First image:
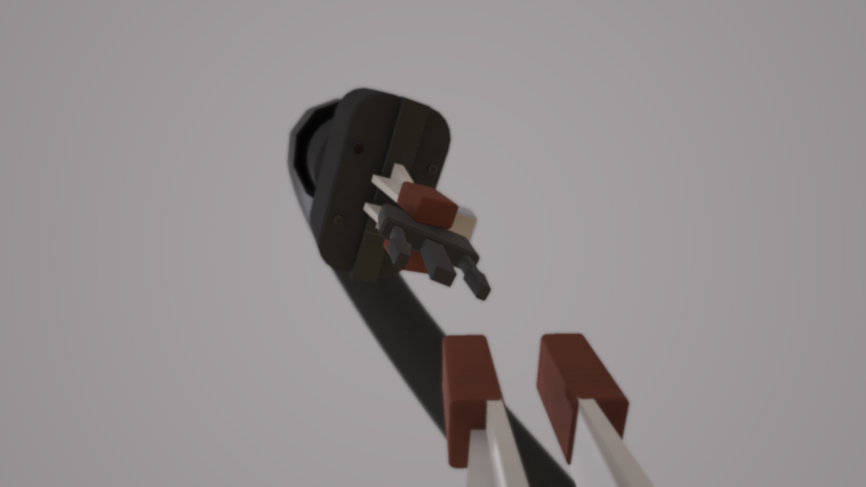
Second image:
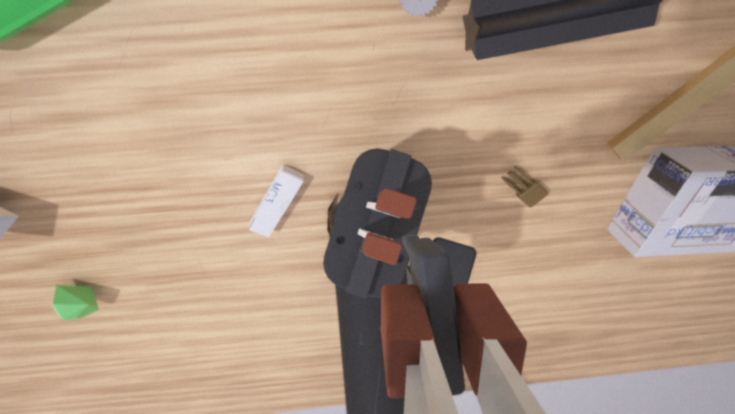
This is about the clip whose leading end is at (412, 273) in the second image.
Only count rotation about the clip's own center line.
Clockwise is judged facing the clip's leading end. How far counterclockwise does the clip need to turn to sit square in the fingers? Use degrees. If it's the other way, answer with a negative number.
7
